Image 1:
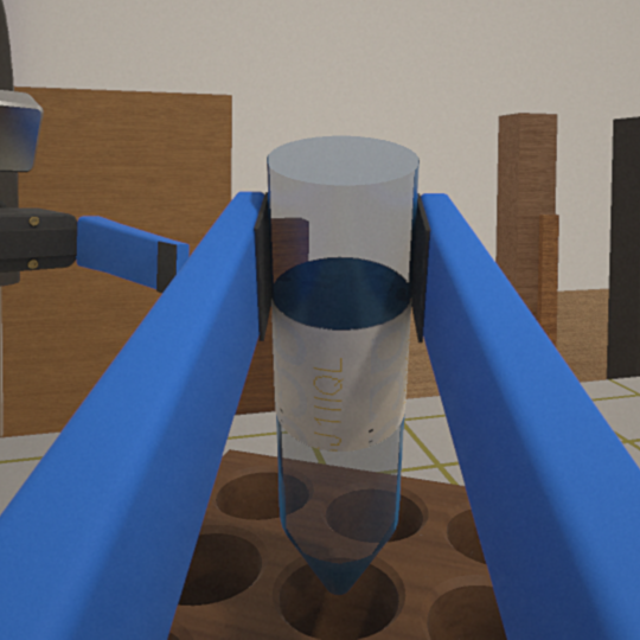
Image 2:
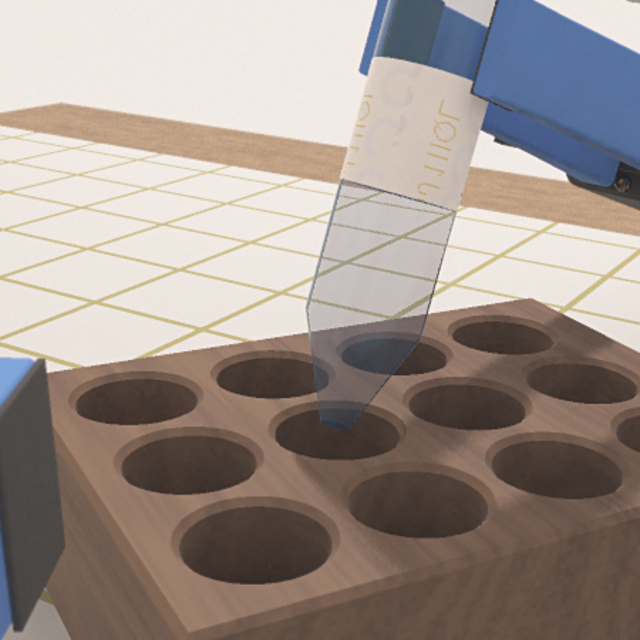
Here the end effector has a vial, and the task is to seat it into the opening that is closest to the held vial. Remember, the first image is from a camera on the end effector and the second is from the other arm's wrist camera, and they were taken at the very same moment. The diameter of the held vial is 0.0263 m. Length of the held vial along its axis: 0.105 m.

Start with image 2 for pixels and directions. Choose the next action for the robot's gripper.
Tilt the vial's top 14° to the left and 14° toward the viewer, pivoting on its leading end. Shift the vial 0.7 mm to the right and 0.9 mm away from the viewer. Then guide it straight in.
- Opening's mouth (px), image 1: (339, 589)
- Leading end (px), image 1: (338, 581)
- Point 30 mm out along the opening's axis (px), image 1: (340, 463)
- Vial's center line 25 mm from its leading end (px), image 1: (339, 502)
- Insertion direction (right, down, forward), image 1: [-0.01, 1.00, 0.03]
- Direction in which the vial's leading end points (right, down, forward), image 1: [-0.01, 0.93, 0.36]
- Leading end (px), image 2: (334, 425)
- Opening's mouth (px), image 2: (337, 428)
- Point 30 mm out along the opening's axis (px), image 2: (341, 301)
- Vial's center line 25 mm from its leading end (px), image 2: (364, 316)
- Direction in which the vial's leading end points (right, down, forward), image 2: [-0.27, 0.96, 0.12]
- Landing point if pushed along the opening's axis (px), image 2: (334, 430)
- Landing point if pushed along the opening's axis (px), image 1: (338, 586)
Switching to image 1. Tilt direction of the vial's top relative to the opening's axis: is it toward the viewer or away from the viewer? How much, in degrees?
Toward, 19°
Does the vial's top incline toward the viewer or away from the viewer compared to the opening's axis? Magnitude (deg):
Toward, 19°
